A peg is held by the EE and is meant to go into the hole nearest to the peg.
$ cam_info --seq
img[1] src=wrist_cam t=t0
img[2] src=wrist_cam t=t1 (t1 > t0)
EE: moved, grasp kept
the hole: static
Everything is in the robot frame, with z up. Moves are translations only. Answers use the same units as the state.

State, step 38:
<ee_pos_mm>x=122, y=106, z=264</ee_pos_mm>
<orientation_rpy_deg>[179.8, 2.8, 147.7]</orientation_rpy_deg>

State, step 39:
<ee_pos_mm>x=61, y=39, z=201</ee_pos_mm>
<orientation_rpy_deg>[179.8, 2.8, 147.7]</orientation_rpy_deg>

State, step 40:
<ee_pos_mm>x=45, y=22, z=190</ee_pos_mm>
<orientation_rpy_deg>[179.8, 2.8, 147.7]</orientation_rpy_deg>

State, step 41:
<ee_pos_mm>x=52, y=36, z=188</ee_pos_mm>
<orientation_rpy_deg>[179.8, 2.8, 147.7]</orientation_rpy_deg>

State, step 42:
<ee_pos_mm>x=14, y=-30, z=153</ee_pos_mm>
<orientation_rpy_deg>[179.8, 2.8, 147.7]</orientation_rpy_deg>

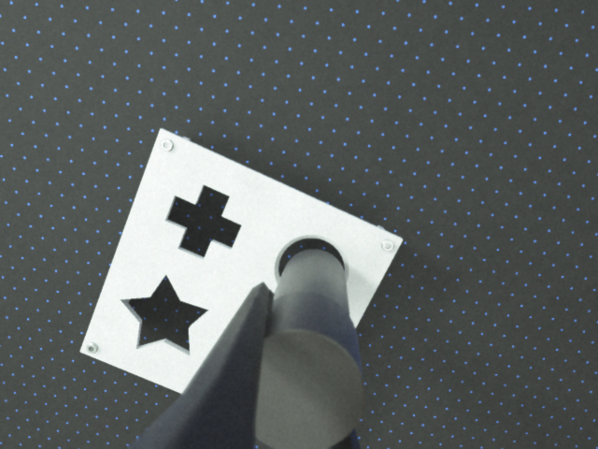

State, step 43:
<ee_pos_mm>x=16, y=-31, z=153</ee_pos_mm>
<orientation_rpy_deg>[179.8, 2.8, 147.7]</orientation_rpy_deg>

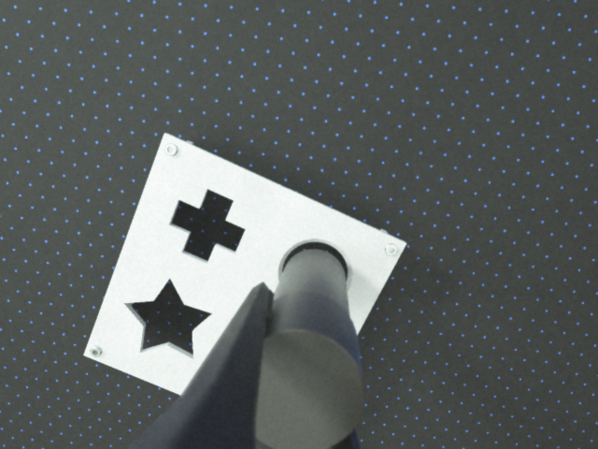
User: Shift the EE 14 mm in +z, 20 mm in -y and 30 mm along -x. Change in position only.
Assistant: x=-30, y=-20, z=14
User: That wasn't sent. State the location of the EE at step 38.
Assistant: x=122, y=106, z=264
